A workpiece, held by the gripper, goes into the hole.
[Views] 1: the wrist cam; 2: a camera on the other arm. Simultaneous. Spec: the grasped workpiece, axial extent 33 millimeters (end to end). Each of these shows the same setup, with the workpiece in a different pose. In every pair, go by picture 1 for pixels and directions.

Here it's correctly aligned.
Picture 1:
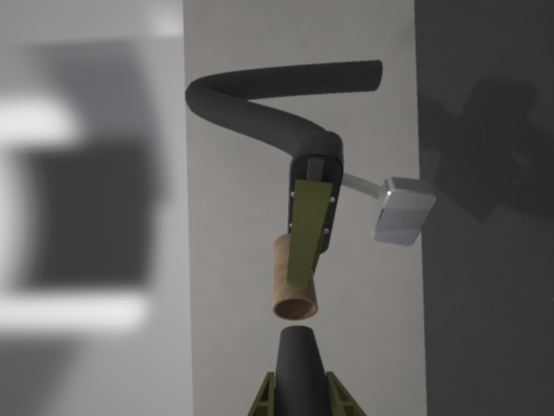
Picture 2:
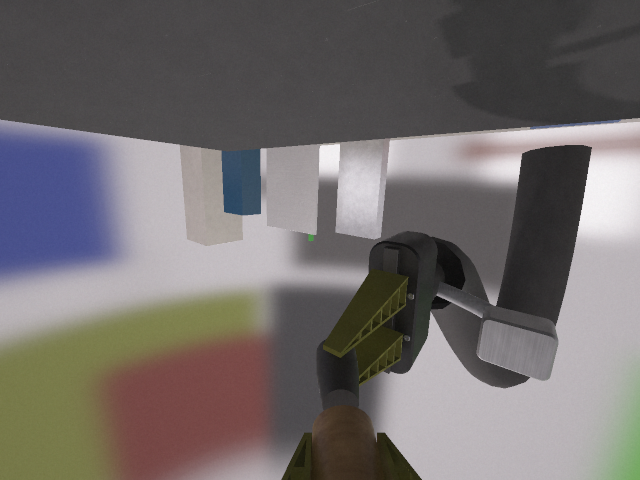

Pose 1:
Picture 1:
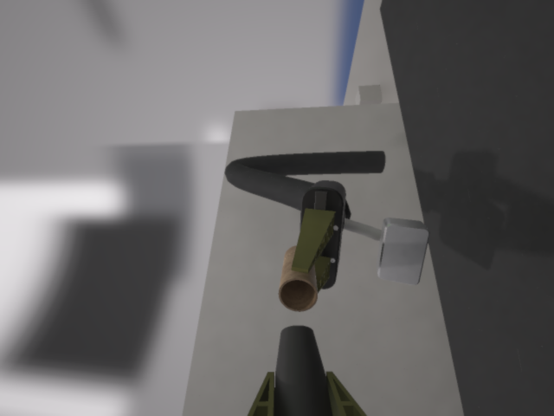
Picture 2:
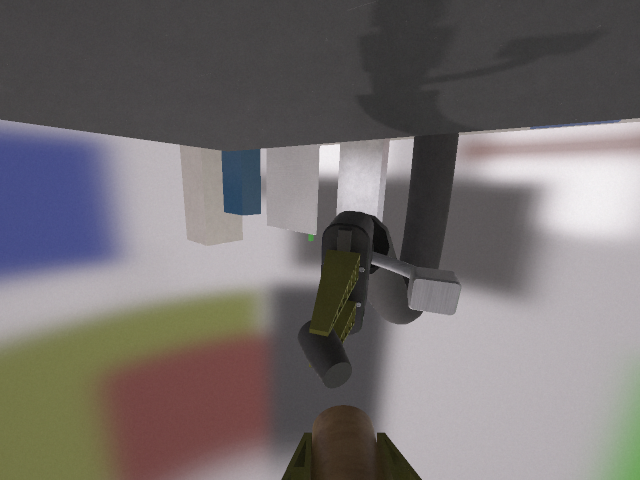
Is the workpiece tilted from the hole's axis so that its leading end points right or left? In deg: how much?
left, 6°

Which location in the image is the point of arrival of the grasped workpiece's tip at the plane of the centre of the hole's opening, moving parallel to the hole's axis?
(298, 295)

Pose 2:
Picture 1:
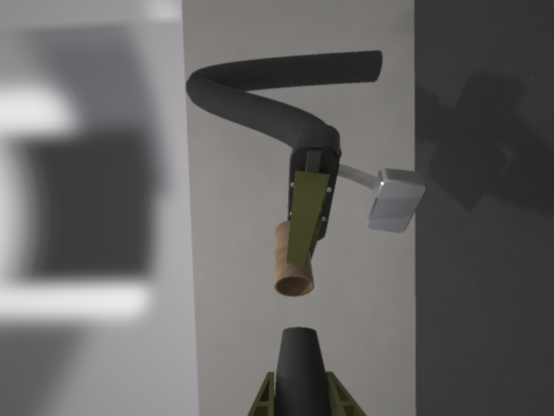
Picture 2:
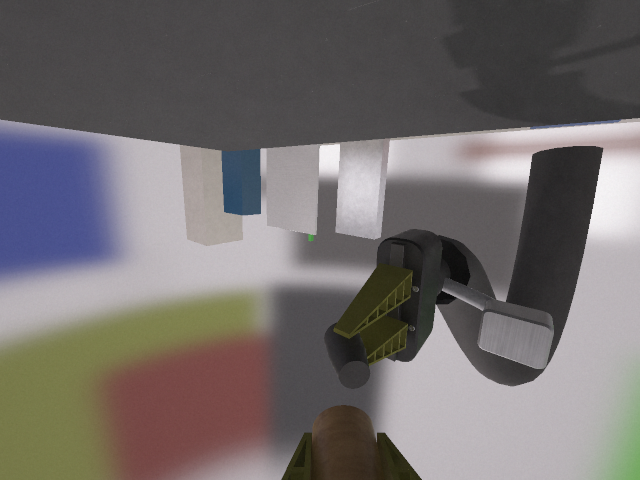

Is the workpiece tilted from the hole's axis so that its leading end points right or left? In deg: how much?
right, 3°

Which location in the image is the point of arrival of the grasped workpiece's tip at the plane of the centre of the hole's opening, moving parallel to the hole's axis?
(295, 278)

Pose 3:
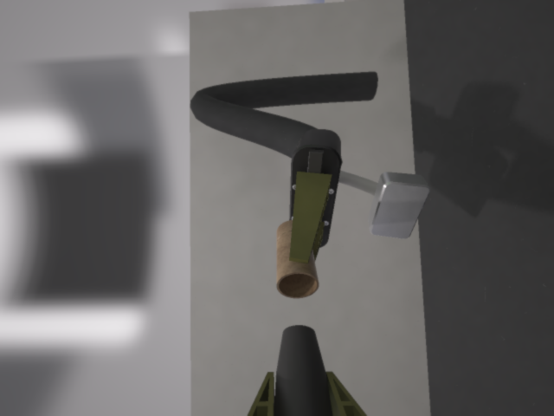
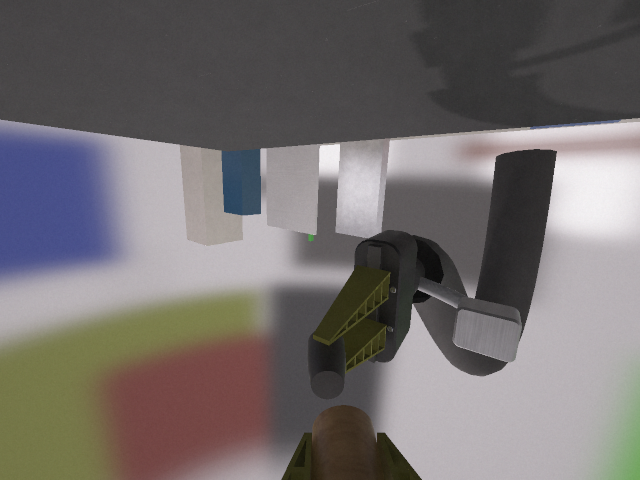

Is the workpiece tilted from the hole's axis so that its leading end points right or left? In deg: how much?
right, 2°

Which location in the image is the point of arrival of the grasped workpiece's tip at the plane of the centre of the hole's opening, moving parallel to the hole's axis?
(295, 291)

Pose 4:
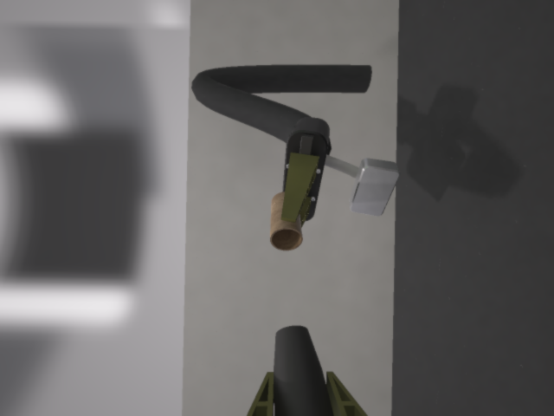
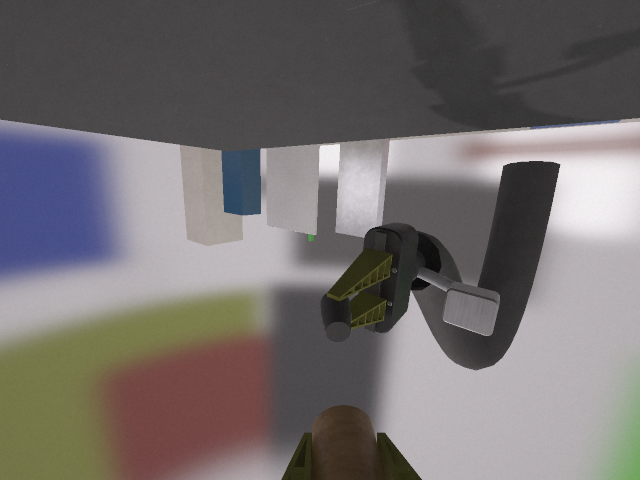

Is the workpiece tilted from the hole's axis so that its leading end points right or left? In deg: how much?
left, 6°

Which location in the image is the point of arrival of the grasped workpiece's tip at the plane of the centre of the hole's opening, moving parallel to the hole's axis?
(286, 237)

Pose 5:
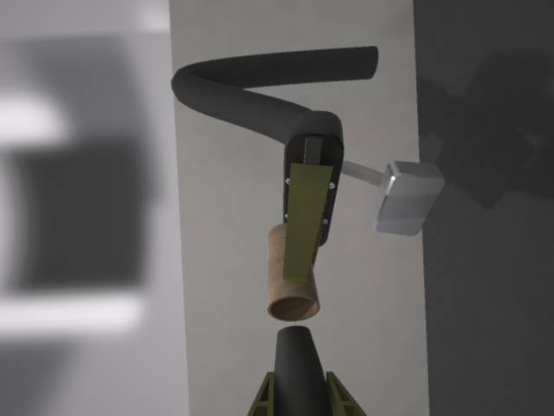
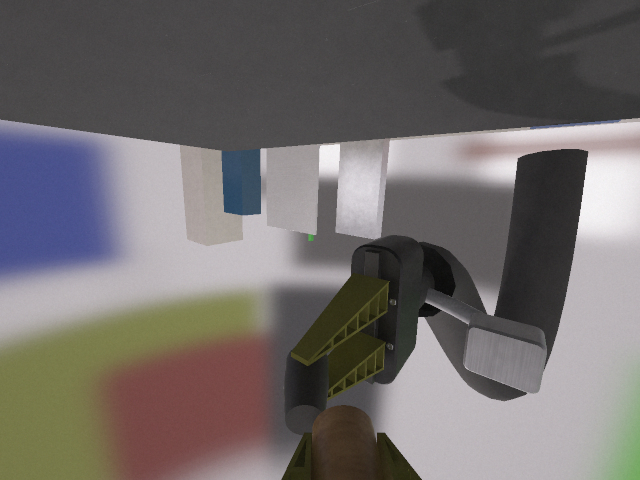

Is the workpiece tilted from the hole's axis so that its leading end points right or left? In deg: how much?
left, 2°

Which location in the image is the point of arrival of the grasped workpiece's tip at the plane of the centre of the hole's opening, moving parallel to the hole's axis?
(293, 324)
